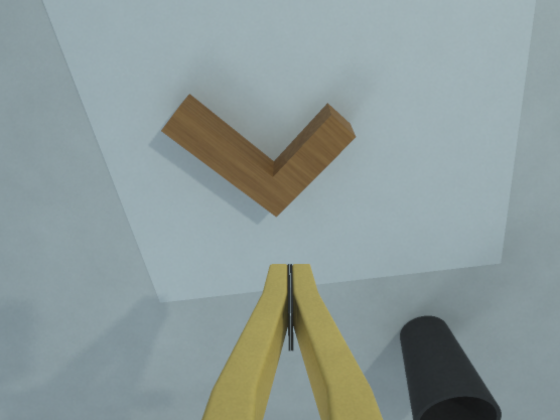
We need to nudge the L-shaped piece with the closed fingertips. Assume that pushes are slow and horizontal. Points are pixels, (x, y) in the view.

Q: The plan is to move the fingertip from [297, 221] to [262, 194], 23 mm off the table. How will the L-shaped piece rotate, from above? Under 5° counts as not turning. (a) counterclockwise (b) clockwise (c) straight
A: b
